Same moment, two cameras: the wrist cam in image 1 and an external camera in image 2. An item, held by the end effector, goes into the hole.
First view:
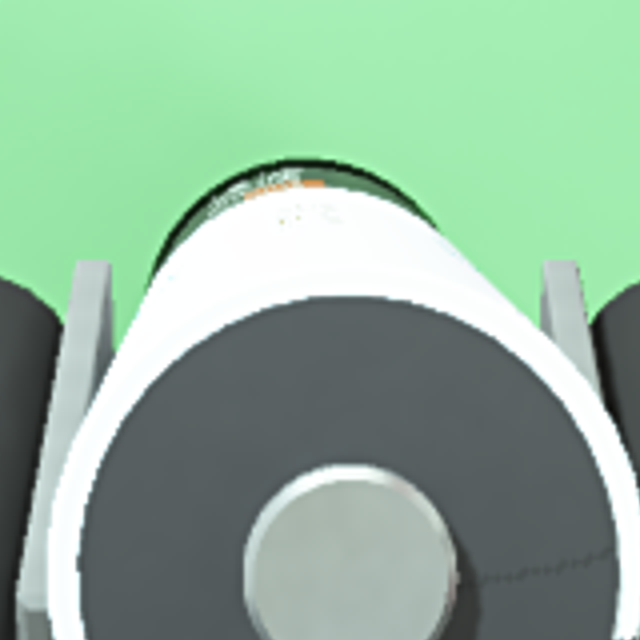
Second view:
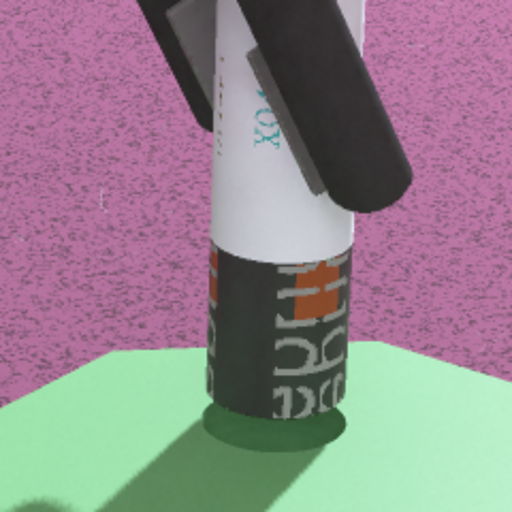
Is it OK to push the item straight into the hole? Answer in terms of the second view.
Yes. It's lined up and straight, so guide it straight in.
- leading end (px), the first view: x=308, y=328
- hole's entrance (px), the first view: x=305, y=321
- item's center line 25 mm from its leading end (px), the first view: x=318, y=388
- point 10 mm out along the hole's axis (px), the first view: x=309, y=341
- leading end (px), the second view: x=275, y=391
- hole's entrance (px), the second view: x=273, y=420
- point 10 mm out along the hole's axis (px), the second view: x=276, y=351
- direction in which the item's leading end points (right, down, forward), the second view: [-0.06, 0.92, 0.39]
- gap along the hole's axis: 4.2 mm
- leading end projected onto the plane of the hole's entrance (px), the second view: x=274, y=420
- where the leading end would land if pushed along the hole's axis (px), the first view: x=306, y=320
